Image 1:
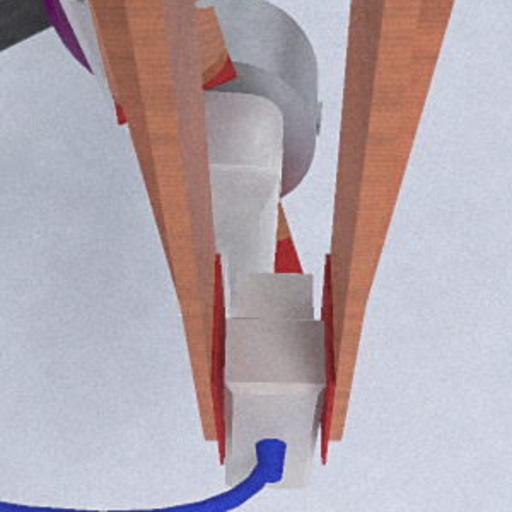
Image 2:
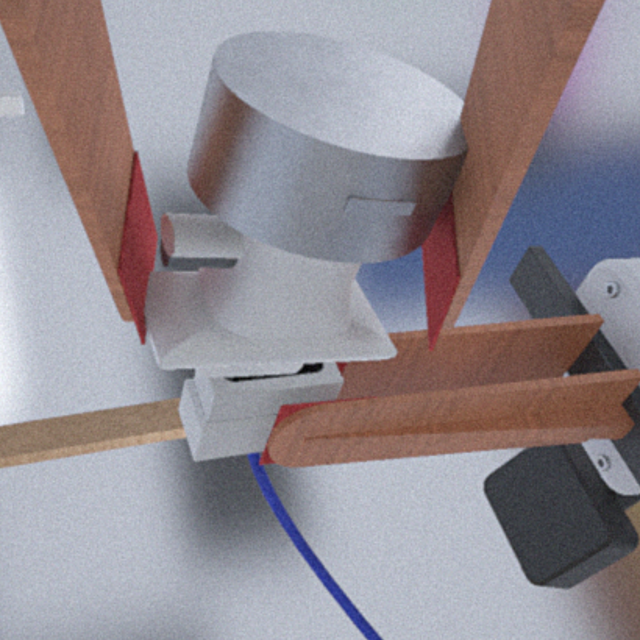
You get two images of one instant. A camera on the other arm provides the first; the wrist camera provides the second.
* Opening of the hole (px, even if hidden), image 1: [270, 329]
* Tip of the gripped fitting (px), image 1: [215, 308]
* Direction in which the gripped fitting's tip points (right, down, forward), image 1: [-0.06, 0.92, -0.38]
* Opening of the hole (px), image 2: [273, 367]
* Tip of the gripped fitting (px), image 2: [247, 368]
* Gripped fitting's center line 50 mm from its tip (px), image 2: [328, 154]
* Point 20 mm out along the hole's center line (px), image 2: [293, 306]
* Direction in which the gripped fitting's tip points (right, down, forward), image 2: [-0.29, 0.70, 0.66]
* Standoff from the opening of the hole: 14 mm
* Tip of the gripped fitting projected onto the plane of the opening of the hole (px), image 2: [235, 410]
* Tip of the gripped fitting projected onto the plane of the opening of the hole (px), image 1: [213, 366]

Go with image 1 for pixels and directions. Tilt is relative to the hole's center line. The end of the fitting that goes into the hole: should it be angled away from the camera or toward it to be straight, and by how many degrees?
Toward the camera, 5°

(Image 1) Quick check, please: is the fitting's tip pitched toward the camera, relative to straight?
No

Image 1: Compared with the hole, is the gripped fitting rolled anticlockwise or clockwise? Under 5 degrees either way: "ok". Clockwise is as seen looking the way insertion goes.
ok

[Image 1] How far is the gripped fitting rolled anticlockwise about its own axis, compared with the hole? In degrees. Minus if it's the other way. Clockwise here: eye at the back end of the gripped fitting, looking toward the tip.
0

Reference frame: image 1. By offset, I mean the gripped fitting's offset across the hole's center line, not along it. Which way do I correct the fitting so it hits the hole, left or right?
right

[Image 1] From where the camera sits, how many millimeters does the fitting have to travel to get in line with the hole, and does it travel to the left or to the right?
11 mm, to the right

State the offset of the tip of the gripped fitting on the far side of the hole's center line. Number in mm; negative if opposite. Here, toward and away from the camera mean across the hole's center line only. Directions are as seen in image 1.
12

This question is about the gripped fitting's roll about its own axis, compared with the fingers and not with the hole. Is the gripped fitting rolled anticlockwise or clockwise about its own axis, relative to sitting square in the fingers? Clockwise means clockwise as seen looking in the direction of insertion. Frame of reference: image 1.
Anticlockwise

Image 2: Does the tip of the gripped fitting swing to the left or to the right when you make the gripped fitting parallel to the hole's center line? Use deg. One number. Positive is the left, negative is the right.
-2

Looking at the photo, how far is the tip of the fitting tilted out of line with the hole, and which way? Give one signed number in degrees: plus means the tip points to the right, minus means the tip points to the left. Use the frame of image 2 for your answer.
-2°
